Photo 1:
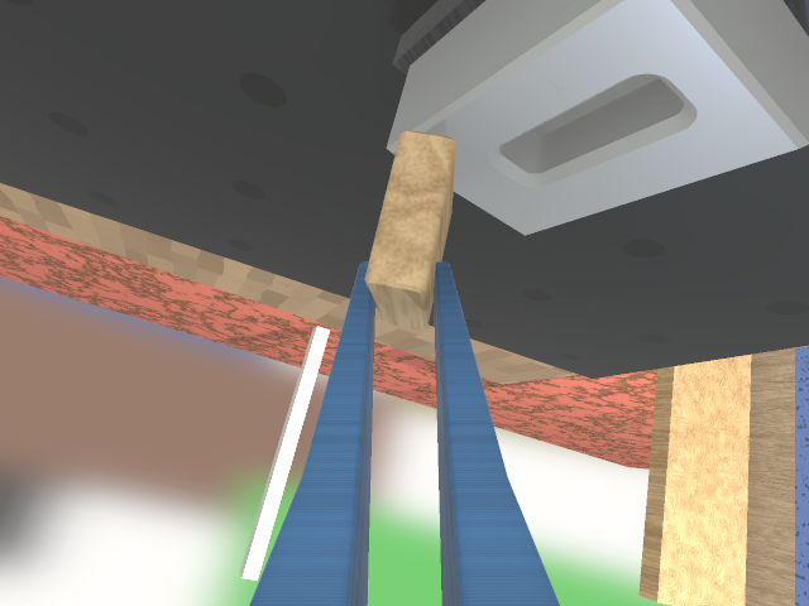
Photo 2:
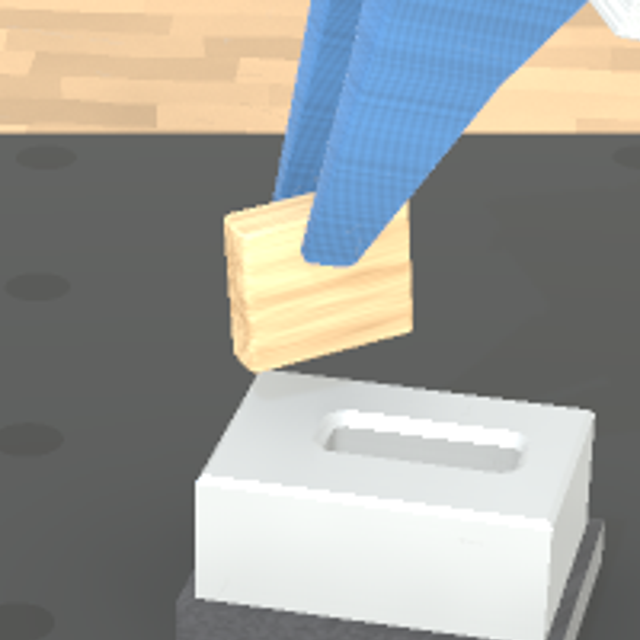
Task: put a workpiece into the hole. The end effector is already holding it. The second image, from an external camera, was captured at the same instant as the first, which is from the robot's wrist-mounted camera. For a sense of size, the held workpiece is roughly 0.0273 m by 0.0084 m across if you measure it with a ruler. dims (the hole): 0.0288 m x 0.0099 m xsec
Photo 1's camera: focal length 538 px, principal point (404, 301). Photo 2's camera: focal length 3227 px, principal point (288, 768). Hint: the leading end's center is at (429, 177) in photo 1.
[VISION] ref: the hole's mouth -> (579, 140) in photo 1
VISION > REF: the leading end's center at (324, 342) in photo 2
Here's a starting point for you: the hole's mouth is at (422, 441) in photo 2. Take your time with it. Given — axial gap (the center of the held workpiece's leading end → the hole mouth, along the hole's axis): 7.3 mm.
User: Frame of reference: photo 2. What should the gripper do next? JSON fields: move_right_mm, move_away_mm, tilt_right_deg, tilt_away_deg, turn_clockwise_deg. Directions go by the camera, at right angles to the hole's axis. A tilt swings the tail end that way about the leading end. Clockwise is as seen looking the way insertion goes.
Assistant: {"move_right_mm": 15.3, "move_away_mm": -17.2, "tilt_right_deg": 4, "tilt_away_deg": 3, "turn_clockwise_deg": 38}
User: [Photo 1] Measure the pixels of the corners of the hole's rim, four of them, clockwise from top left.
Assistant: (492, 157), (648, 78), (689, 118), (531, 184)
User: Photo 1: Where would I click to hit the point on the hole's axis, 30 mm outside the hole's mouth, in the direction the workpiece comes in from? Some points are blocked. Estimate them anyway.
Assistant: (552, 321)
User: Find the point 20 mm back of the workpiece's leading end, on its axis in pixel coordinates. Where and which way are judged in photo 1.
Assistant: (403, 290)
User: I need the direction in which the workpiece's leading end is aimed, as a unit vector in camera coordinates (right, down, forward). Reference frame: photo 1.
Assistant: [0.21, -0.95, 0.23]
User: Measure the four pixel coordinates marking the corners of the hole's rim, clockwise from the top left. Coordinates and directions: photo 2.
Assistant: (335, 414), (523, 438), (511, 469), (320, 444)
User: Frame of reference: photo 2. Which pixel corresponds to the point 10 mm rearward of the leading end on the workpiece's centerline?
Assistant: (320, 283)
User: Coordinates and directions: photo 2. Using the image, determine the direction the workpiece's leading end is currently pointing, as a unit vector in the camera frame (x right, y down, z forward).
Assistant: [0.06, 0.80, 0.59]
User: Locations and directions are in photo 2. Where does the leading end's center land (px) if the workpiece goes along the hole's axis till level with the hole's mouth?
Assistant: (322, 385)
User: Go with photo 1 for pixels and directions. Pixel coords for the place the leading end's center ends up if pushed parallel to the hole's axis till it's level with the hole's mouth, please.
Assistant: (438, 140)
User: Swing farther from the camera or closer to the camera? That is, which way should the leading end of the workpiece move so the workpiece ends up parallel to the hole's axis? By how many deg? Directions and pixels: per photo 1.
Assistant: farther, 5°
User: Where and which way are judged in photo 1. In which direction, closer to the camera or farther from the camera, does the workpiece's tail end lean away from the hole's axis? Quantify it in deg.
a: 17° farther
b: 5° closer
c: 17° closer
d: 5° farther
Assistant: d
